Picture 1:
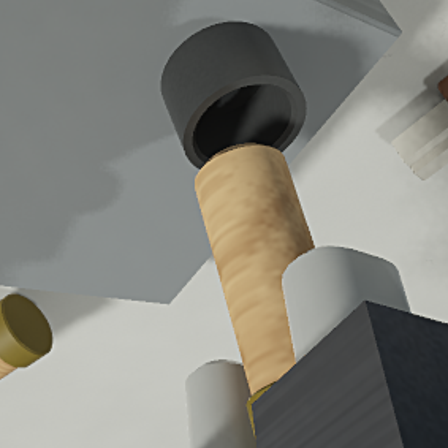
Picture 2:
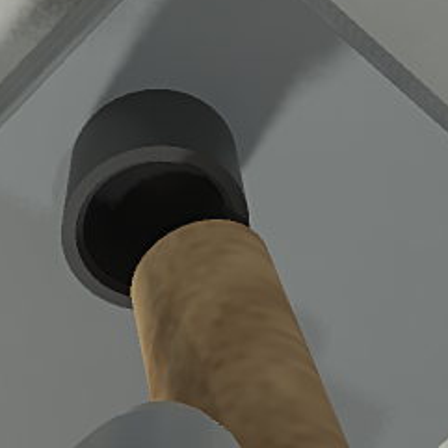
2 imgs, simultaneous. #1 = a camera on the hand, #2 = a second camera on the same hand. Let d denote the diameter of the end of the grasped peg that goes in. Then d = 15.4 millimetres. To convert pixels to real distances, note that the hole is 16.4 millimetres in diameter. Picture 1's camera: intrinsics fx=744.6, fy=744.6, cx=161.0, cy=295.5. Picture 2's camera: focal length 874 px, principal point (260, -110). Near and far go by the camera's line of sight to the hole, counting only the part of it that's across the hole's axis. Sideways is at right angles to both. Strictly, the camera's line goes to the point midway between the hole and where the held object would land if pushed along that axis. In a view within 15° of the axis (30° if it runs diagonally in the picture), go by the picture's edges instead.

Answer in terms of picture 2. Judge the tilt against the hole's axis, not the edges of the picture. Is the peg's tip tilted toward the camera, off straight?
Yes.
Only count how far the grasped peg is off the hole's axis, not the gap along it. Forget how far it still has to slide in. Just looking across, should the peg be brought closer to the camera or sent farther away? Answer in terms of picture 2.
closer
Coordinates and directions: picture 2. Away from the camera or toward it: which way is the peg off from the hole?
away
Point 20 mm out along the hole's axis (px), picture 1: (289, 220)
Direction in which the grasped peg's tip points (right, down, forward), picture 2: [-0.28, -0.32, 0.91]
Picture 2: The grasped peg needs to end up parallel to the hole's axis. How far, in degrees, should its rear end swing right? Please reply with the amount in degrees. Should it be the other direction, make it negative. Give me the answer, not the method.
-8
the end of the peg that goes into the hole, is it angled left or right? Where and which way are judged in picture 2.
left
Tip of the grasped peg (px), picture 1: (237, 165)
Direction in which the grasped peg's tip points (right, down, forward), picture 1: [-0.21, -0.89, 0.40]
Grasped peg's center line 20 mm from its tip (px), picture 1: (269, 271)
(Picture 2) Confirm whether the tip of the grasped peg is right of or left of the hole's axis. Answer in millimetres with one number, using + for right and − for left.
4
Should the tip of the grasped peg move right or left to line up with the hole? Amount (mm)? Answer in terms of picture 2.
4 mm left
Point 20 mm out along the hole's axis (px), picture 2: (160, 367)
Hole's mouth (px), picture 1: (245, 128)
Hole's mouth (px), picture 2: (156, 230)
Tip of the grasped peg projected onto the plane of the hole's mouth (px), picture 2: (196, 250)
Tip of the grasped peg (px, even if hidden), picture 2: (198, 266)
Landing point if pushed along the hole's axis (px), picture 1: (231, 153)
